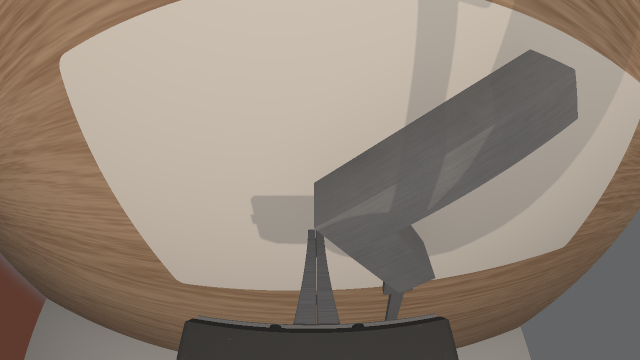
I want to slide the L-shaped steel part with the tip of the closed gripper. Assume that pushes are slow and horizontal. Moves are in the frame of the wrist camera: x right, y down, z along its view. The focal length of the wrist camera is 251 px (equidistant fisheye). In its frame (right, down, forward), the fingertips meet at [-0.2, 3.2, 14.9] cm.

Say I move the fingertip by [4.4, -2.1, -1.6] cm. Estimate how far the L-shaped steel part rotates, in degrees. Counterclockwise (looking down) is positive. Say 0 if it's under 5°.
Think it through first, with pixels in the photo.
The push goes from [315, 232] to [395, 199].
In the photo, it goes mostly right.
The center of mass is at [430, 188].
The push's line passes through the center of mass.
Pushing right, through the center of mass, slides it with almost no turn.
Answer: 0

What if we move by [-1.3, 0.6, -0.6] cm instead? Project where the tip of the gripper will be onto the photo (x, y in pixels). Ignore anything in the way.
[293, 244]

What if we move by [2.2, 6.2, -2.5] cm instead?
[353, 340]

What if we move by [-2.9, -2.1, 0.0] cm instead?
[268, 198]
